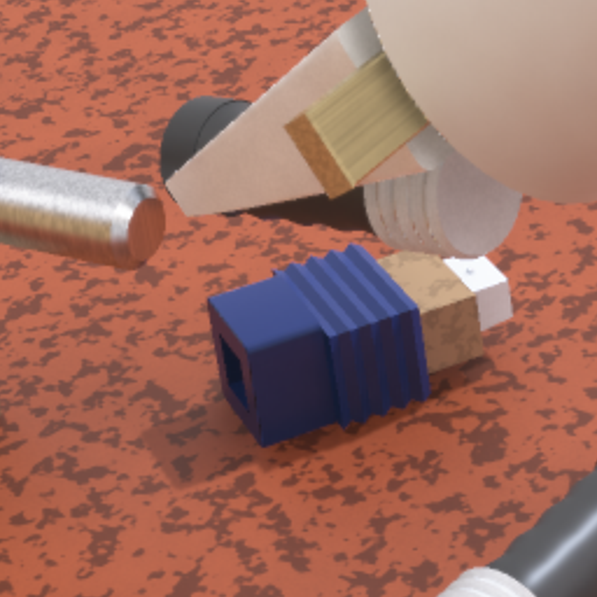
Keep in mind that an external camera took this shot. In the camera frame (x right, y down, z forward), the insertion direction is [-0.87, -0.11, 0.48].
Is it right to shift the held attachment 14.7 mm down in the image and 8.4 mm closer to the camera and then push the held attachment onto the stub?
No. Tilt the held attachment's back end 12 degrees farther from the camera, pivoting on its leading end. Then make that move, and slide it straight on.
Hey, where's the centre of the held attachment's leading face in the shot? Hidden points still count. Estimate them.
(201, 153)
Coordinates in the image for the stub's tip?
(146, 229)
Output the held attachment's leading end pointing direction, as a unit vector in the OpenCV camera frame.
[-0.77, -0.05, 0.64]
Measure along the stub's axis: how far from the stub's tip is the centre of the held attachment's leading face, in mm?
2.4 mm
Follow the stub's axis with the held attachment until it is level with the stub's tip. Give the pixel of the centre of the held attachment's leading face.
(190, 151)
